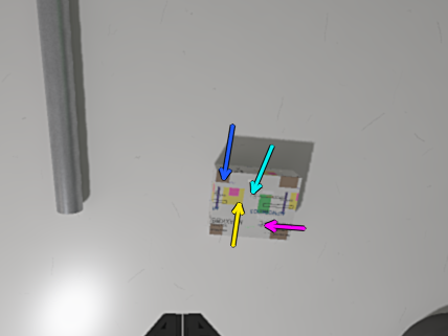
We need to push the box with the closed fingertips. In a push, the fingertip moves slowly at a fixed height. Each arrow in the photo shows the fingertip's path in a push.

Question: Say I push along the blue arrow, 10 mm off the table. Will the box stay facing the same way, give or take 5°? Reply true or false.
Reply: false
